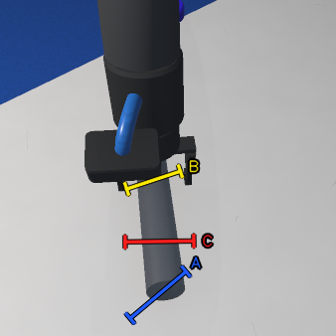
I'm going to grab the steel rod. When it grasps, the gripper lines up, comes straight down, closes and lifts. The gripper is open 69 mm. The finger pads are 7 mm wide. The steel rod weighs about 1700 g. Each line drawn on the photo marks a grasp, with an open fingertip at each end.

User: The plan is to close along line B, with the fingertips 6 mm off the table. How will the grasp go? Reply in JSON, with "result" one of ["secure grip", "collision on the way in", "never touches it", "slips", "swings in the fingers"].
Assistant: {"result": "swings in the fingers"}
